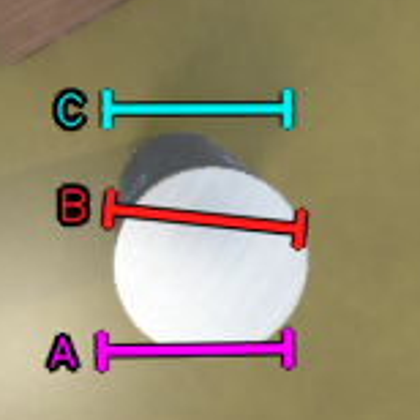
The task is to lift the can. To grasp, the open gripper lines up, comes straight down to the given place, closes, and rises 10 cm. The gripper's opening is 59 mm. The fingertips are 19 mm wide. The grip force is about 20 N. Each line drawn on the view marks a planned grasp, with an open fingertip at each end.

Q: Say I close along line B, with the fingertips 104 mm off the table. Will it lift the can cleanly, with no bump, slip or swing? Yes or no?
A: Yes
